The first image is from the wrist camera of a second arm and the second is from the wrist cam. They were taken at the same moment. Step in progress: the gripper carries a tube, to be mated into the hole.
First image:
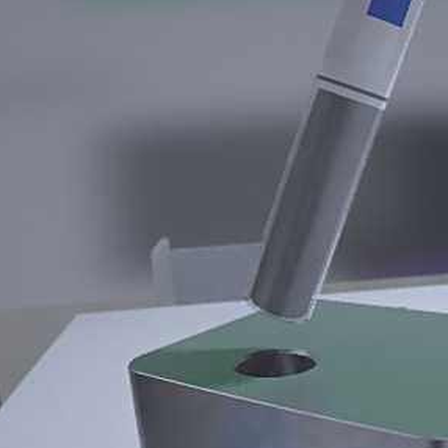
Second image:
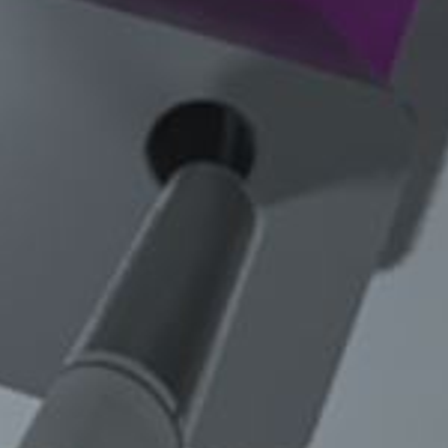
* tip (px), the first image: (276, 309)
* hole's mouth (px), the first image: (275, 362)
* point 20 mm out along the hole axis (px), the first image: (270, 288)
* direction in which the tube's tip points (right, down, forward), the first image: [-0.33, 0.90, 0.28]
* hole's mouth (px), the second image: (202, 153)
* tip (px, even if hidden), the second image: (214, 206)
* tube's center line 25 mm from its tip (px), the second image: (180, 280)
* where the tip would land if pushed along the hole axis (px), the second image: (203, 173)
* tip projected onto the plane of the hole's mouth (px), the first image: (279, 357)
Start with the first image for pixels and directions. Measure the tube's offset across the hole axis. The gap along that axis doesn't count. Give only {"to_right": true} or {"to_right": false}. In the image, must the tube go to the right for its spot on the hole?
{"to_right": false}
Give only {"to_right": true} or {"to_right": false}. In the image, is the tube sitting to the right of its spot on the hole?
{"to_right": true}
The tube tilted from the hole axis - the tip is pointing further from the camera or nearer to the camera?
further
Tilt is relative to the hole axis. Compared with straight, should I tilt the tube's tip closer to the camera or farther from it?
Closer to the camera.
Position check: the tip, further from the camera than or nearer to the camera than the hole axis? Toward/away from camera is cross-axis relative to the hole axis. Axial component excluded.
further
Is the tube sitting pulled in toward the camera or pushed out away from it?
Pushed out away from the camera, 4.0 mm.
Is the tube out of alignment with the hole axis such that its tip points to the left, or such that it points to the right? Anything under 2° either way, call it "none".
left
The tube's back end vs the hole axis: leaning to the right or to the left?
right
